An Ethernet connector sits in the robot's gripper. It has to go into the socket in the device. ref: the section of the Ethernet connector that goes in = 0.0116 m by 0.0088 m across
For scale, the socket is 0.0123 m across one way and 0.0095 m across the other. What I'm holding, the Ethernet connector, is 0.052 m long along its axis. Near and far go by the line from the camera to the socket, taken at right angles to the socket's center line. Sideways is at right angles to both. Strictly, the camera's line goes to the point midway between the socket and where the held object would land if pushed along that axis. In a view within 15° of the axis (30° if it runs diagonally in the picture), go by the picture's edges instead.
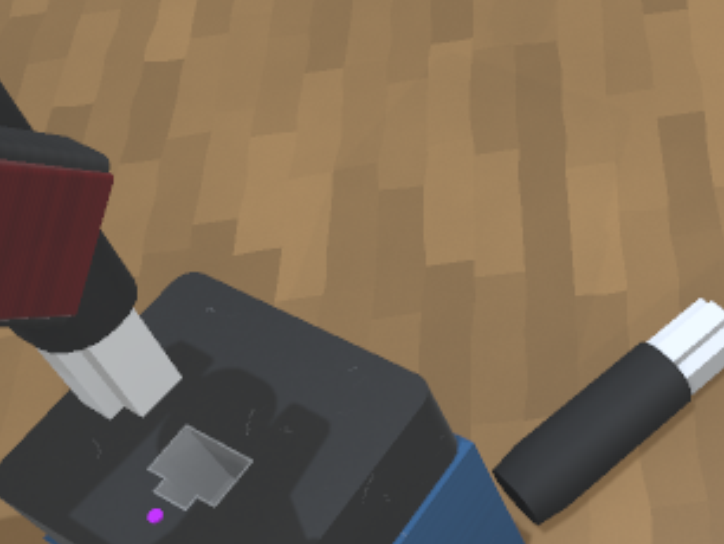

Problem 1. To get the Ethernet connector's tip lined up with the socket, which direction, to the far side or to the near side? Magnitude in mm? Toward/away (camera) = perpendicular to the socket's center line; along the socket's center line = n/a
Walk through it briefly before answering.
Leading end at (131, 379), socket at (200, 465)
Gap along the axis ≈ 19.6 mm
Pushed straight in, it lands at (200, 454)
Its miss has a component of 8.3 px to the far side
Scale that way ≈ 5.7 px/mm
Offset = 8.3 / 5.7 = 1.5 mm
Final answer: near side, 1.5 mm
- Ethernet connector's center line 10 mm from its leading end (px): (94, 331)
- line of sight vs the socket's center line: 39°
